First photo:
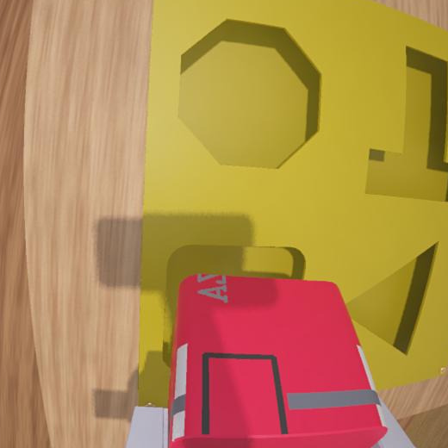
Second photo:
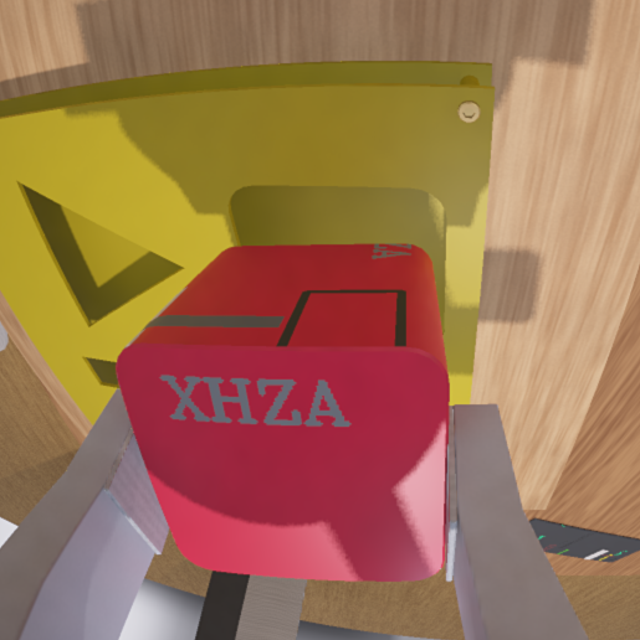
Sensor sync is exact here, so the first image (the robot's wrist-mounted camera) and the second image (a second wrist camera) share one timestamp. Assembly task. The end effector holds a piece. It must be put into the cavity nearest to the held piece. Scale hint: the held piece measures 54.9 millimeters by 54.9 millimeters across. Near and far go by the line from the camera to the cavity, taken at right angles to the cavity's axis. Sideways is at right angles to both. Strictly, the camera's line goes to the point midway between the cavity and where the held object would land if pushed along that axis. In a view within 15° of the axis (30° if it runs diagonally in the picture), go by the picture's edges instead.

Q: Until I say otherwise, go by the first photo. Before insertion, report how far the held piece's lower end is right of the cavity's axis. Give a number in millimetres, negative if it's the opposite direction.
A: 1.6
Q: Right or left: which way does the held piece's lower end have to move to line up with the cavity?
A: Left
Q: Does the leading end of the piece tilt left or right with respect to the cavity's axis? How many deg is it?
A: Right, 16 deg
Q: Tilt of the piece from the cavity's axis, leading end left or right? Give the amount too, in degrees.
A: Right, 16 deg
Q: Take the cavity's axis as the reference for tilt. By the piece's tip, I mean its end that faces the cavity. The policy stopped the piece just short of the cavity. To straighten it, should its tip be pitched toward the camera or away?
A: Its tip should be pitched away from the camera.
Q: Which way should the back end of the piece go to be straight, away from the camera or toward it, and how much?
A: Toward the camera, 15 degrees.
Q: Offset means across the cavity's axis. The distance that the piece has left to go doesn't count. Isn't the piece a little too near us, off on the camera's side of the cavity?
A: Yes
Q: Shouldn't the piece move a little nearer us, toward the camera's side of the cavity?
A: No
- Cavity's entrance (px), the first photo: x=234, y=313
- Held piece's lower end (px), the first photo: x=249, y=332
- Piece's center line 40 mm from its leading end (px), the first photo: x=260, y=433
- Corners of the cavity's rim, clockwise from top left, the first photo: x=168, y=244, x=309, y=247, x=285, y=365, x=161, y=371
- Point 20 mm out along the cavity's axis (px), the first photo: x=246, y=336
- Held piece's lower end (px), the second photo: x=326, y=346
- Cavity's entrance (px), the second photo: x=340, y=275
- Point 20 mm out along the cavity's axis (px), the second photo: x=325, y=326
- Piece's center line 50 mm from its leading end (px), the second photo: x=290, y=475
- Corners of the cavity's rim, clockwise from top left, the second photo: x=221, y=185, x=447, y=189, x=443, y=350, x=265, y=338
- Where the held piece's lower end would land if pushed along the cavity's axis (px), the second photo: x=343, y=285
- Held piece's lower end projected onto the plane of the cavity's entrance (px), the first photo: x=234, y=305
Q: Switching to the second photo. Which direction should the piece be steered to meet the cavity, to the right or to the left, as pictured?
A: It should be steered to the left.
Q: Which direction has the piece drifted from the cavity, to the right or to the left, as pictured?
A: It has drifted to the right.
